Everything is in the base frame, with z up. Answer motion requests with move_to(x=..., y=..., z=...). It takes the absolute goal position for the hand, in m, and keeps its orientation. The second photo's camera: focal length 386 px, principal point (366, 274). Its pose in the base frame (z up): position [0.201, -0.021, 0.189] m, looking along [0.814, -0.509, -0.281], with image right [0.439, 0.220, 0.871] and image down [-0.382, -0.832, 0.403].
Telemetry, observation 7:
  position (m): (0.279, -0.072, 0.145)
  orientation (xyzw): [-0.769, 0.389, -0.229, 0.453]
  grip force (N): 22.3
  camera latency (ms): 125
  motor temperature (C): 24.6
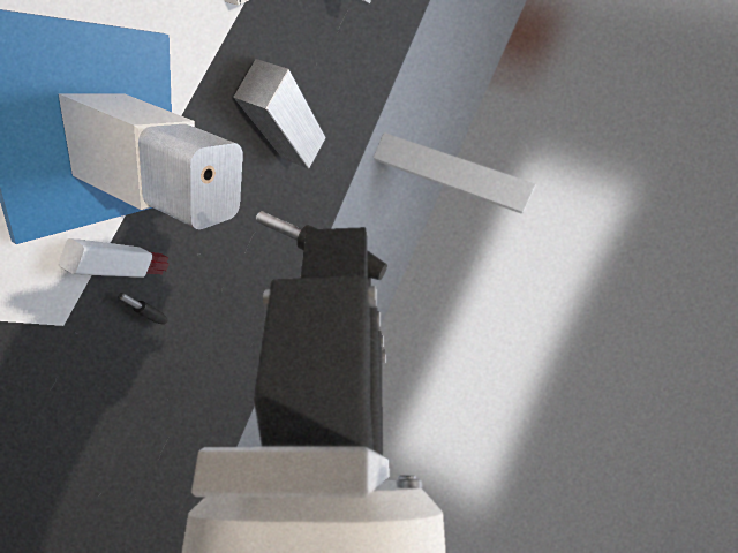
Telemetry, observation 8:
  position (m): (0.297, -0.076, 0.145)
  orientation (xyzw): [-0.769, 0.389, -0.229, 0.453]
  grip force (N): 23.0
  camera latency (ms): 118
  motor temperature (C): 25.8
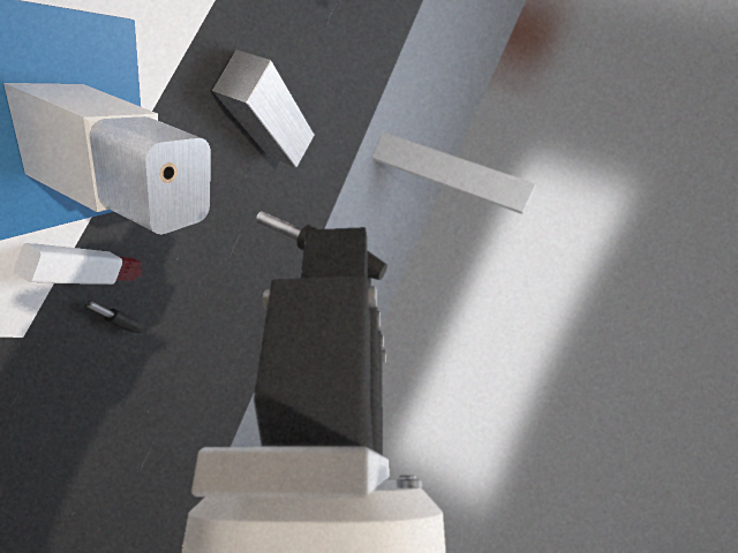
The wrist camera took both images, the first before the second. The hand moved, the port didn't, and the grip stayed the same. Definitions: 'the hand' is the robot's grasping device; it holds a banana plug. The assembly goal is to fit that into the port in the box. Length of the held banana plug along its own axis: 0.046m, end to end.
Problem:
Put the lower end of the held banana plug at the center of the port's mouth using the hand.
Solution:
move_to(x=0.295, y=-0.074, z=0.107)
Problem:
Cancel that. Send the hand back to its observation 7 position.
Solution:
move_to(x=0.279, y=-0.072, z=0.145)
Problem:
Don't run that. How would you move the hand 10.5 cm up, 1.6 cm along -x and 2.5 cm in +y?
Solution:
move_to(x=0.281, y=-0.051, z=0.250)
